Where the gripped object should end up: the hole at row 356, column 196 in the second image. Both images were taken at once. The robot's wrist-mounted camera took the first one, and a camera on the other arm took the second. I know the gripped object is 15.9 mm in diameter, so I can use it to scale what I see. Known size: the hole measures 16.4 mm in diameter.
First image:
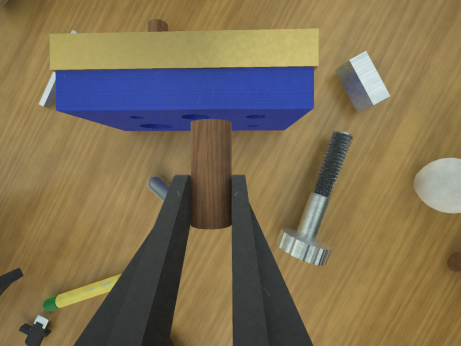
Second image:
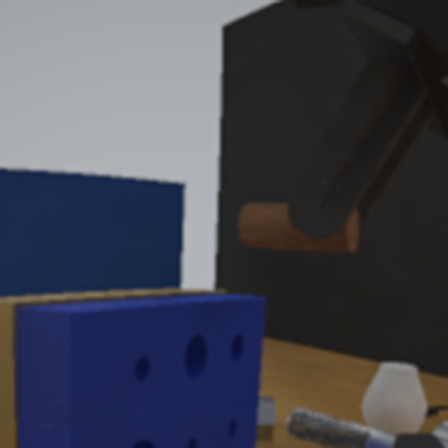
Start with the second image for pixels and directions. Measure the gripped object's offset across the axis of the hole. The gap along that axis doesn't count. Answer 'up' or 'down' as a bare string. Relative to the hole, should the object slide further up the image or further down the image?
down
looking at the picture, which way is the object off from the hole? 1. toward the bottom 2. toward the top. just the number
2
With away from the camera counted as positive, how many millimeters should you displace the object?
-12.0 mm
